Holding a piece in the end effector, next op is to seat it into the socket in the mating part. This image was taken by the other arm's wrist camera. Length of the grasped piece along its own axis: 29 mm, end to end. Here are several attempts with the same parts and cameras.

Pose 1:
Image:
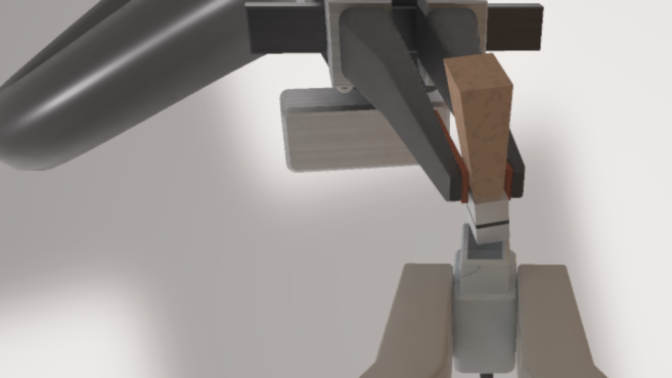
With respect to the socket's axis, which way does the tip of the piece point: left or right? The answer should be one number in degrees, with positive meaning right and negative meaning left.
3
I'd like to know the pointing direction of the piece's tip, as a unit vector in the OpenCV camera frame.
[0.04, 0.78, 0.63]
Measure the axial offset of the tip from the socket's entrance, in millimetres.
2

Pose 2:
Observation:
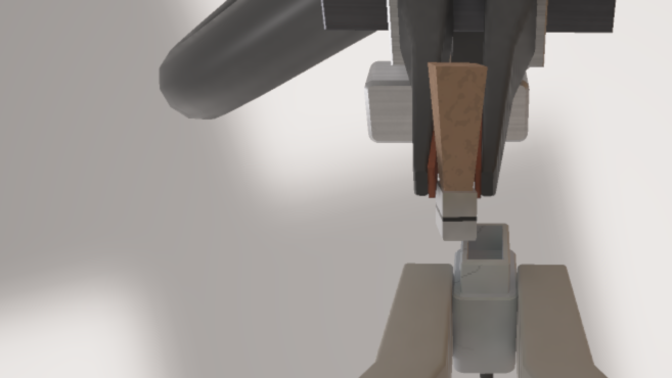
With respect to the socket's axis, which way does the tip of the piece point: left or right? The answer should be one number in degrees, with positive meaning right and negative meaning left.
-1
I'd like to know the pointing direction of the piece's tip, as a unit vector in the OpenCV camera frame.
[-0.02, 0.94, 0.33]
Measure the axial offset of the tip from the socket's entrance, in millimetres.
2

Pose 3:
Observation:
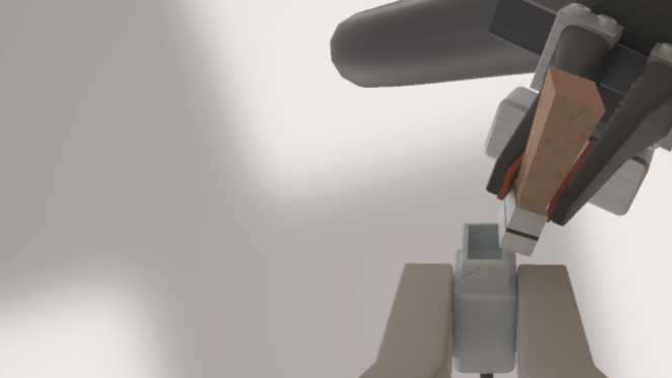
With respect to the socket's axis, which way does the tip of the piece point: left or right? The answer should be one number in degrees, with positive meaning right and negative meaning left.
-19
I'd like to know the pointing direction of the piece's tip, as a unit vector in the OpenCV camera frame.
[-0.33, 0.78, 0.52]
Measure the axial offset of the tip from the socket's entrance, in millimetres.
1

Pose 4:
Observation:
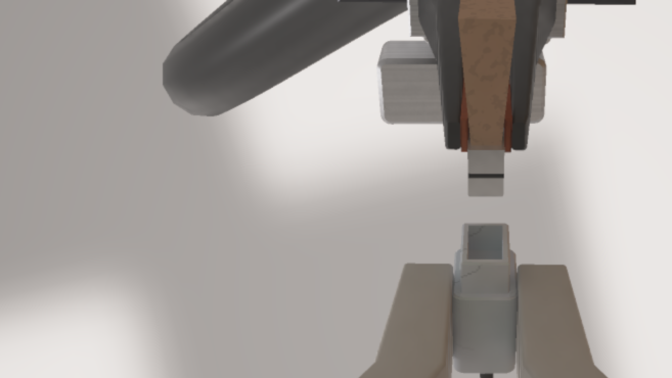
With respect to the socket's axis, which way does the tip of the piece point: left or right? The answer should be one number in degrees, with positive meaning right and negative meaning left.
0
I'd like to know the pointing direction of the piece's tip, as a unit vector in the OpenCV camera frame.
[-0.01, 0.82, 0.57]
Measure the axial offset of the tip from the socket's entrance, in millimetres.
12

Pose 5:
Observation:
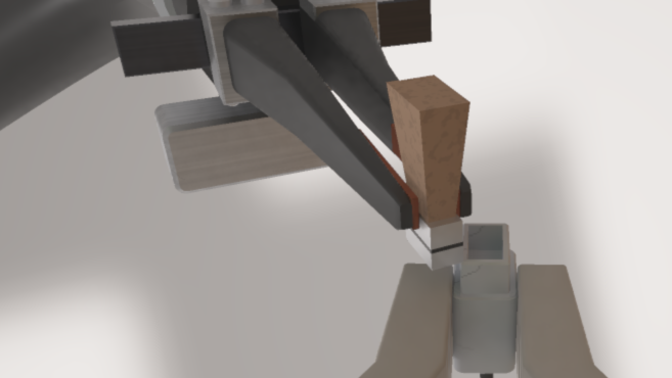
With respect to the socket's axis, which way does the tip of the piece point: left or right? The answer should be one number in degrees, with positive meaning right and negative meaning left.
0
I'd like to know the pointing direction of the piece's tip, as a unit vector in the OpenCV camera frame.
[-0.01, 0.82, 0.58]
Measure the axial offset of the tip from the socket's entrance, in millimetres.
0

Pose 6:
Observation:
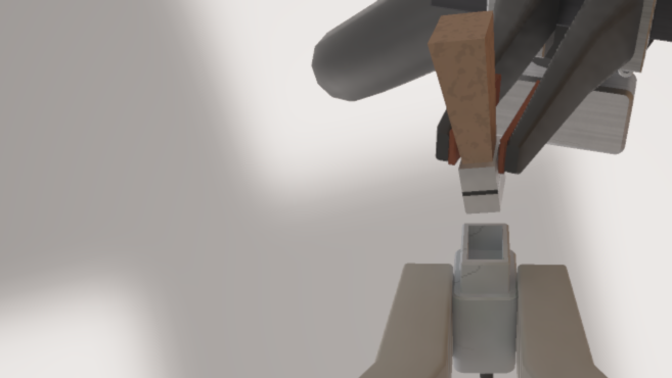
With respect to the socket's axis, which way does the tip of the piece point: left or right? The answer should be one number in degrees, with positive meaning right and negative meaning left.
8
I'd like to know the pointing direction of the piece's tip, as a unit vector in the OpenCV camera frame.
[0.12, 0.80, 0.58]
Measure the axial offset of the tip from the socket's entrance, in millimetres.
10

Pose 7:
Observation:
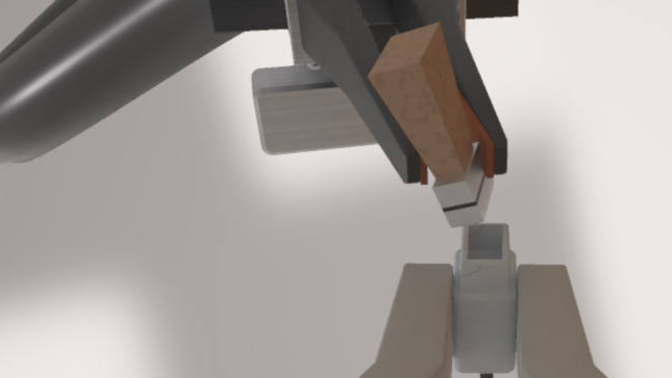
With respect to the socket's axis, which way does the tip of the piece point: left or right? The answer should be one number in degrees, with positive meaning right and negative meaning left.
20
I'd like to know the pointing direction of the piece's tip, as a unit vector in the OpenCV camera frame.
[0.34, 0.73, 0.60]
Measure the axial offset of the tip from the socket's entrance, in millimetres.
9

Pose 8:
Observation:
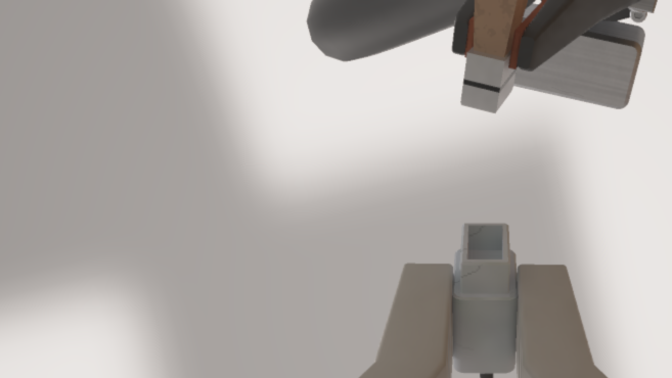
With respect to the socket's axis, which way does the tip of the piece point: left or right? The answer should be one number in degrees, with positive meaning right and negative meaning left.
-8
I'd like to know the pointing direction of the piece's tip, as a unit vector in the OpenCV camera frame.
[-0.15, 0.81, 0.57]
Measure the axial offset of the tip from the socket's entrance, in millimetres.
26
